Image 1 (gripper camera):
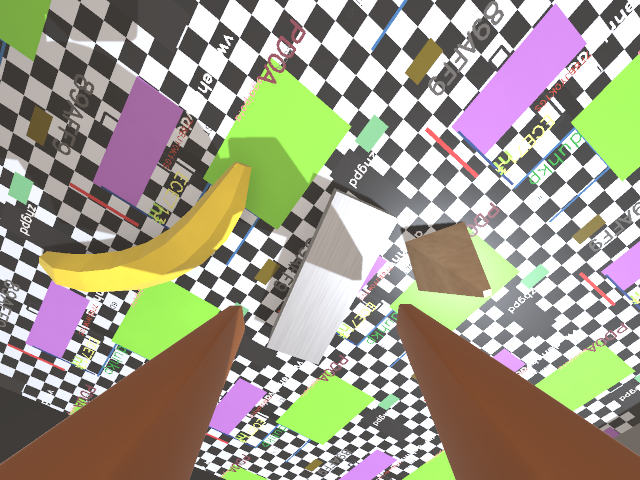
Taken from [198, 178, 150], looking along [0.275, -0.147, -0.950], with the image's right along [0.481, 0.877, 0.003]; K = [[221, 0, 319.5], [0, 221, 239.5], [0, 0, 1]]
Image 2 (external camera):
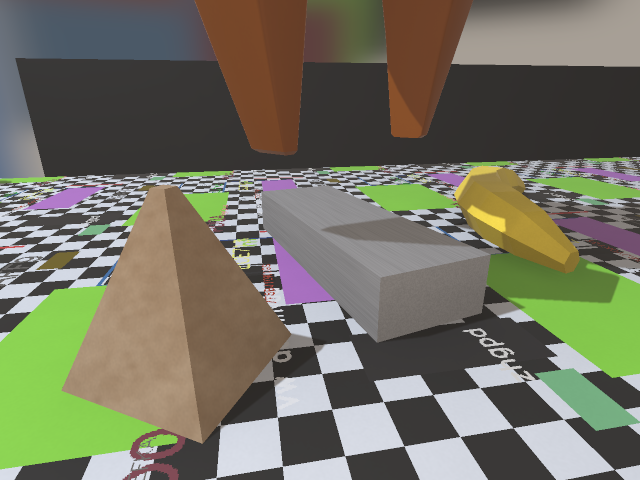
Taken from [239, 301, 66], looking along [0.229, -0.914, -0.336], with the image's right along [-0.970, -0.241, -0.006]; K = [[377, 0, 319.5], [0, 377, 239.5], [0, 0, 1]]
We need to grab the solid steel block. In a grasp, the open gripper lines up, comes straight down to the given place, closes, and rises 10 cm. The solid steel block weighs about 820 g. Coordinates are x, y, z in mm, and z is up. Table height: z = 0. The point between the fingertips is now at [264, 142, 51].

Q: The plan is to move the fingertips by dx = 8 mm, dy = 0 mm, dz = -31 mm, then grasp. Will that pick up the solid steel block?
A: No.
